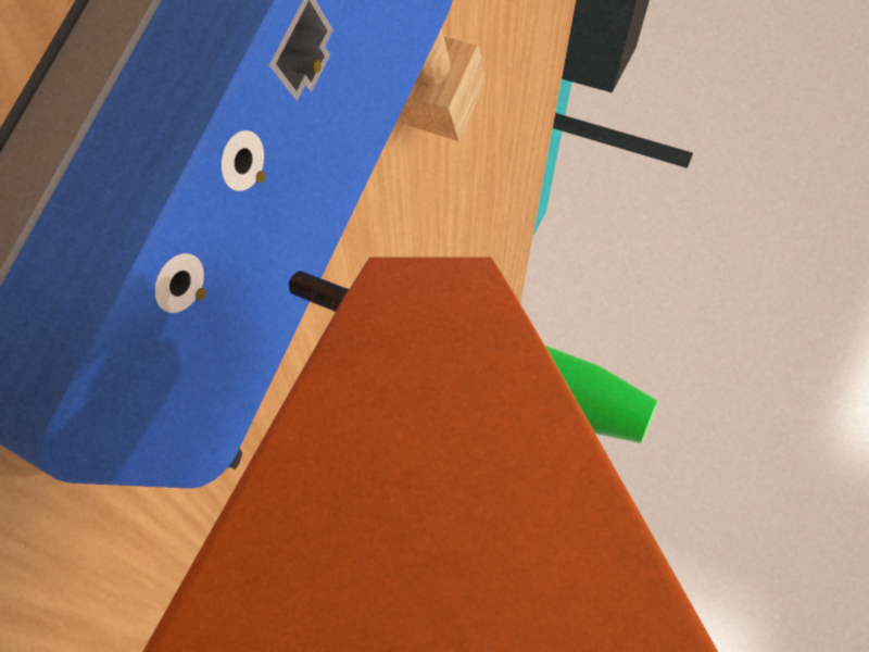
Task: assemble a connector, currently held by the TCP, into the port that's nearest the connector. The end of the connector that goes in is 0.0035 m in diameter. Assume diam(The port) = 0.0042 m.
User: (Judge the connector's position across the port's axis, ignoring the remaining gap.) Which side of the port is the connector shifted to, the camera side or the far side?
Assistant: The camera side, 2.6 mm.
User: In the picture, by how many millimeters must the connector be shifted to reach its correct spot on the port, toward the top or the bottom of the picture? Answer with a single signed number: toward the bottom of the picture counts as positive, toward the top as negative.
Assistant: +6.4 mm
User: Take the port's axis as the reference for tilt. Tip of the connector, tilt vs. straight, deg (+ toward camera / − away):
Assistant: -2.3°
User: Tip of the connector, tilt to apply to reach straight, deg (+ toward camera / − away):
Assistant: 2.3°
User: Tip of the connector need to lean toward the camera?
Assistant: Yes
